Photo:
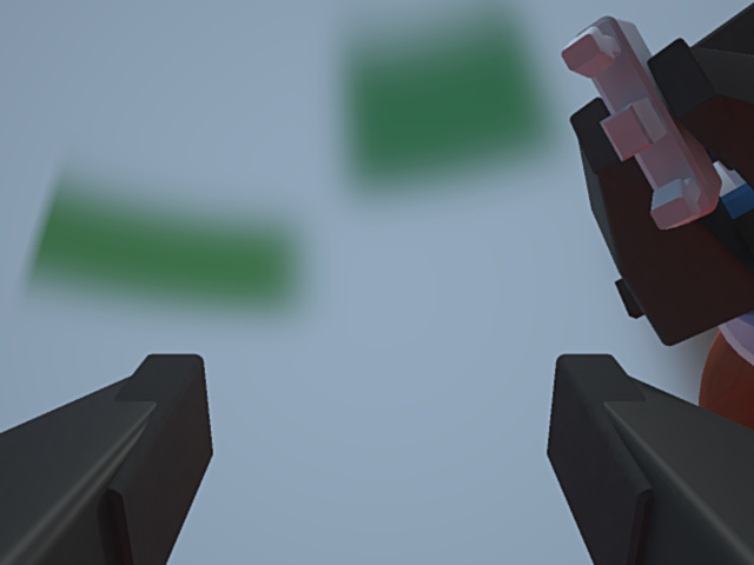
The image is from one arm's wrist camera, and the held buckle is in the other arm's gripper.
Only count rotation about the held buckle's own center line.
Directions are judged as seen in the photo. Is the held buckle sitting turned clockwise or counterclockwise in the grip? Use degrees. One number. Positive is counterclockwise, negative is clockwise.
-4
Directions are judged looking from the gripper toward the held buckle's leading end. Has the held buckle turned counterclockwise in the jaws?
yes
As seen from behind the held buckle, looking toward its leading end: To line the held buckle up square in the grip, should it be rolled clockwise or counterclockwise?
clockwise
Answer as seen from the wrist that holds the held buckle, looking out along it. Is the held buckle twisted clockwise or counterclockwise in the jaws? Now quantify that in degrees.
counterclockwise, 4°
